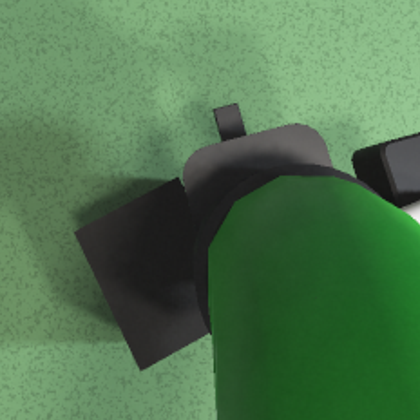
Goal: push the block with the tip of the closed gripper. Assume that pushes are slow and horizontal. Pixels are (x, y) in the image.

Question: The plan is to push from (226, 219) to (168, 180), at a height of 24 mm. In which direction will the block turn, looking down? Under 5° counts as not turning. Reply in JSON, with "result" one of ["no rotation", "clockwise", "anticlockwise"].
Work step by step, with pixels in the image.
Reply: In the image, it goes mostly left.
The center of mass is at (162, 264).
The push's line passes above the center of mass.
Pushing left, above the center of mass, turns it counterclockwise.
Answer: {"result": "anticlockwise"}
